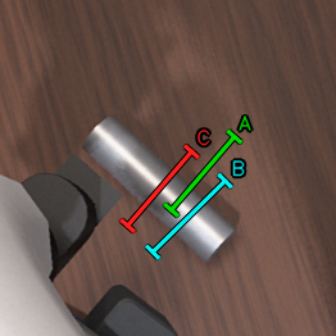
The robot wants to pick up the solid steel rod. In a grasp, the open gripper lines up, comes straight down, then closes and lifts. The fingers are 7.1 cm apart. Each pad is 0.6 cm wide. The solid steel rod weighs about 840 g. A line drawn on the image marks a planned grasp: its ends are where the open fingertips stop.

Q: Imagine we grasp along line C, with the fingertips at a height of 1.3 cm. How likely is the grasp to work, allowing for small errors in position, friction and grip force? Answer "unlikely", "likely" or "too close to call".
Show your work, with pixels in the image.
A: Open fingertips: [127, 225] and [191, 151]
Way in: clear.
The fingers overlap it by 2.0 cm from their tips.
Width at the pads: 3.3 cm
Once gripped, the pads press on it head-on.
Weight: about 840 g
Center of mass: [159, 188], 0.1 cm horizontally from the middle of where it's gripped
The pads can hold that.
Answer: likely
